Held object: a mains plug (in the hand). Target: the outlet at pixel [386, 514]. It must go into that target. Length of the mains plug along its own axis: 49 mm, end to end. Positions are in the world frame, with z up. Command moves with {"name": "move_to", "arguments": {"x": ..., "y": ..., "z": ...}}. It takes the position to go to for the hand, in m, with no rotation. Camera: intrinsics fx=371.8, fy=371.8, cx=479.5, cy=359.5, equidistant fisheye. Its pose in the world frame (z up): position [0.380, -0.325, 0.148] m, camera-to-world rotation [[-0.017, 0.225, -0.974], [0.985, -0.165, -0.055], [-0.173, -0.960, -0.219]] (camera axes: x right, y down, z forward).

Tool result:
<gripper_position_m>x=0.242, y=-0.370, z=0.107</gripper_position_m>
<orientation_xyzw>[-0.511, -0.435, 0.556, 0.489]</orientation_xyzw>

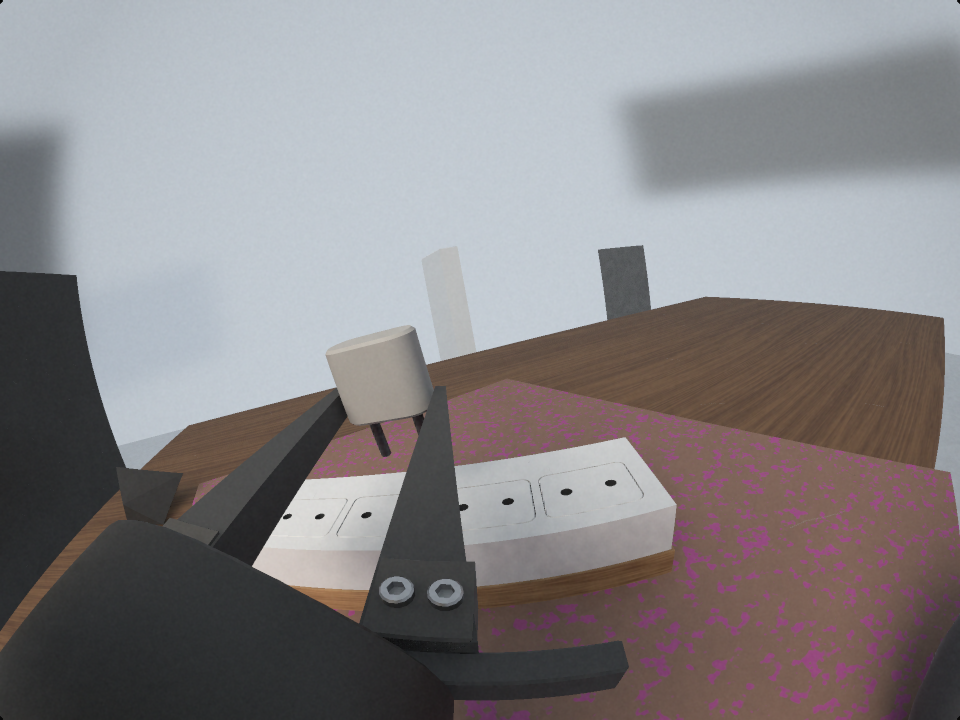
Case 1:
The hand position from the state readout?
x=0.242, y=-0.370, z=0.107
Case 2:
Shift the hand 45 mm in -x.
{"name": "move_to", "arguments": {"x": 0.197, "y": -0.370, "z": 0.107}}
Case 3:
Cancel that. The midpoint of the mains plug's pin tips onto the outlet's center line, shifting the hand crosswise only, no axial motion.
{"name": "move_to", "arguments": {"x": 0.247, "y": -0.386, "z": 0.107}}
